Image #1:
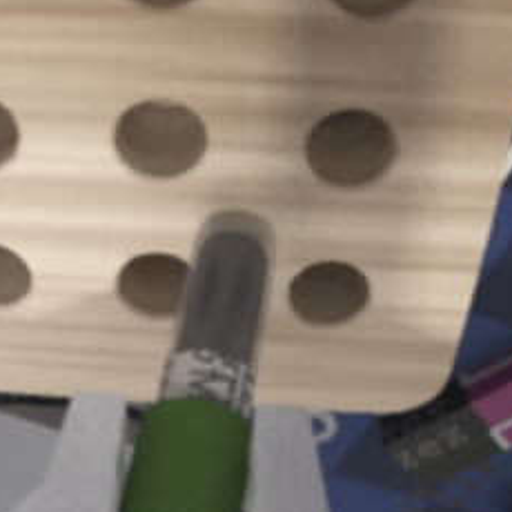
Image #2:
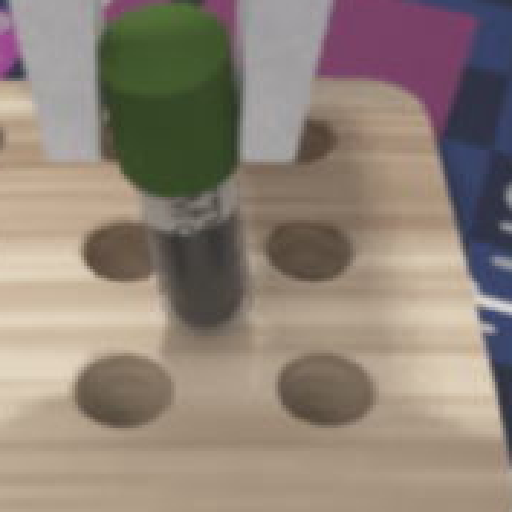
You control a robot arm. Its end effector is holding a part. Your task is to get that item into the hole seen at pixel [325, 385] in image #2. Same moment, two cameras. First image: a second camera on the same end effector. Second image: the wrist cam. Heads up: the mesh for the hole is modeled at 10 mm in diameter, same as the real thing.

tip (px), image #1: (235, 248)
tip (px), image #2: (207, 303)
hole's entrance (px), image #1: (329, 295)
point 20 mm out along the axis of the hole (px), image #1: (340, 420)
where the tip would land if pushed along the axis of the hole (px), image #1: (235, 232)

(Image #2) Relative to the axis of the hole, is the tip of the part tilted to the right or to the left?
right

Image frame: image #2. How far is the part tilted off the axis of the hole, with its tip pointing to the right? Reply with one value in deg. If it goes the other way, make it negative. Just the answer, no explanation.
6.1
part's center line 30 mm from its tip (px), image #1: (186, 482)

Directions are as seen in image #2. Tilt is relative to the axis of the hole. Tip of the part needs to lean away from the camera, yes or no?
No

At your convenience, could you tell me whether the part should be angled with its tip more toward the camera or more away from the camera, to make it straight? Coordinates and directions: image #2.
Toward
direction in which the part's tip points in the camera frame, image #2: [0.13, 0.44, 0.89]
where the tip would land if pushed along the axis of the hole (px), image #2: (207, 322)

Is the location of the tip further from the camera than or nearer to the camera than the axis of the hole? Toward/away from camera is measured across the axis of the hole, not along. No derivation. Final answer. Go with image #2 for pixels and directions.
further
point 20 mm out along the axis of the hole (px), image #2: (346, 241)

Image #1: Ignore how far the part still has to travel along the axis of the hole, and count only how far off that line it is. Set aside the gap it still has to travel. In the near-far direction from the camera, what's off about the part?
It's too near the camera.

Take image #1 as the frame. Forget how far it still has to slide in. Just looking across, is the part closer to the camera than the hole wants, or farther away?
closer
